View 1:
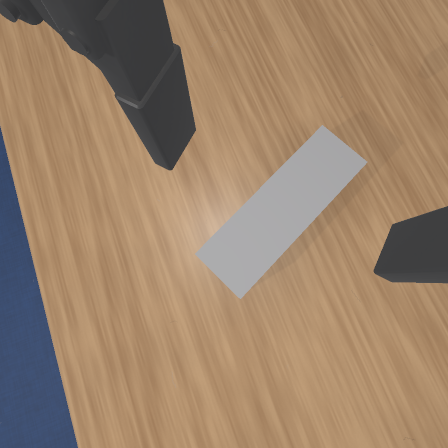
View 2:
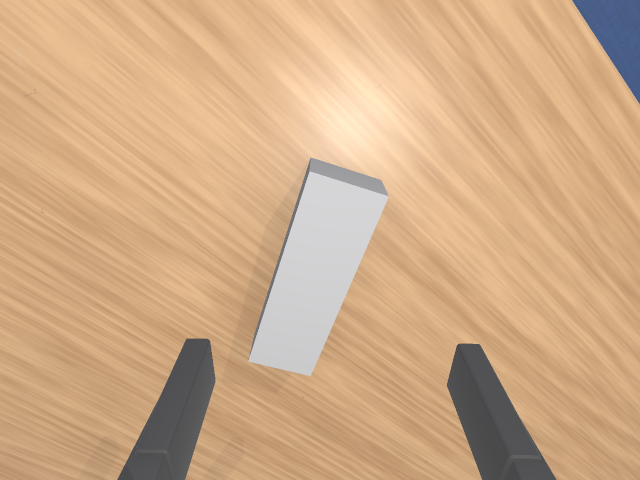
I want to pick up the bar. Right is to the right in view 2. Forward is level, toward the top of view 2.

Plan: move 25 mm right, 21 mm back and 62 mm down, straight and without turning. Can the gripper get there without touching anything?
Yes.

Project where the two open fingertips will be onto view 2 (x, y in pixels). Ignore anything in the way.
(301, 299) and (456, 302)

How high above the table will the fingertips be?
39 mm
